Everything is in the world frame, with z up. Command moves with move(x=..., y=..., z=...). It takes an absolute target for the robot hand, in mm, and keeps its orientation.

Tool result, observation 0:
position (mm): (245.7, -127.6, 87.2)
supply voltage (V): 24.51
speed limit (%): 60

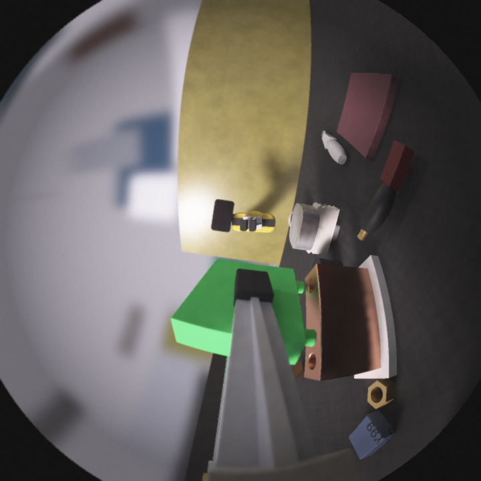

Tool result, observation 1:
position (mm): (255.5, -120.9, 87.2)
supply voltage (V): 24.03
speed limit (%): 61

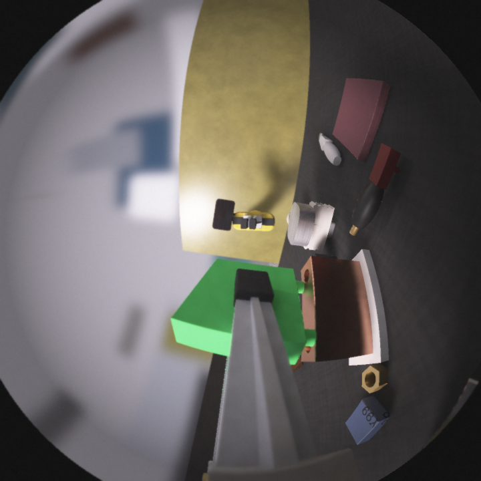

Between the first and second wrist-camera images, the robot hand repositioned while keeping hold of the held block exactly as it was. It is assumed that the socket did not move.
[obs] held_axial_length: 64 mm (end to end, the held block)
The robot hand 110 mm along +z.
move(x=255.5, y=-120.9, z=197.2)

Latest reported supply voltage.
24.03 V
